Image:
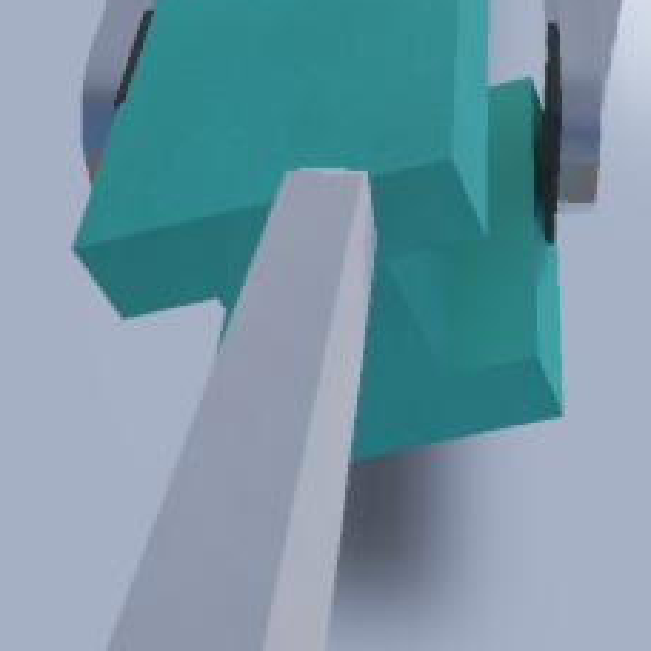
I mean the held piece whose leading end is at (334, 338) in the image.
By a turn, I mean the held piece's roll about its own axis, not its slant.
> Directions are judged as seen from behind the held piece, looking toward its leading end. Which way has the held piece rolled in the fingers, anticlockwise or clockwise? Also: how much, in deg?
19° clockwise

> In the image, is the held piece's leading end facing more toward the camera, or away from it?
Toward

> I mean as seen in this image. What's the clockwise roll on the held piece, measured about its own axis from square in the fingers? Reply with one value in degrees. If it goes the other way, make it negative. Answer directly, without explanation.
-19

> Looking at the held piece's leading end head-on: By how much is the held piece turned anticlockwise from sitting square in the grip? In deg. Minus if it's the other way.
19

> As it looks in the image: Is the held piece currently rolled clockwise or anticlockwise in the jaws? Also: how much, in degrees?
19° anticlockwise
